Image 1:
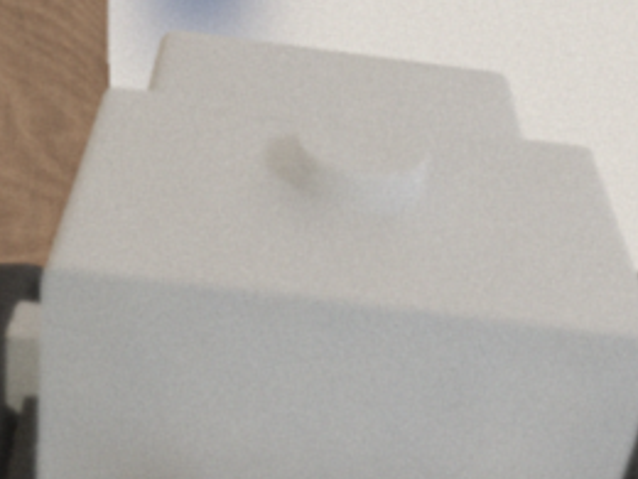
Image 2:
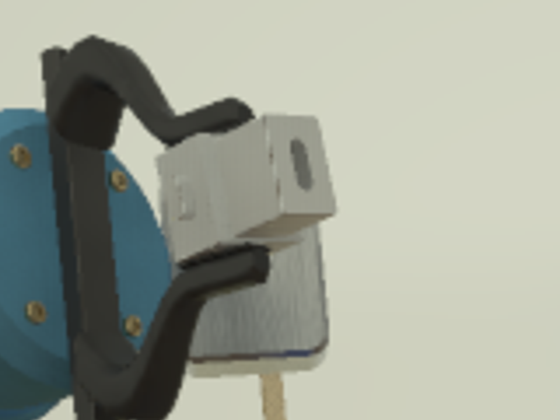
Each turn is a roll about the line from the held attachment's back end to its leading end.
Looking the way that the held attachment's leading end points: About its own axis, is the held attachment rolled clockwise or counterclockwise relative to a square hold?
Clockwise
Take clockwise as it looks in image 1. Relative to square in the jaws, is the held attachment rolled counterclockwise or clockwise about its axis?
Clockwise
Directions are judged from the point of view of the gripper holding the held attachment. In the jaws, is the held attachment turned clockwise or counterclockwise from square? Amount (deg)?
Clockwise, 7 degrees
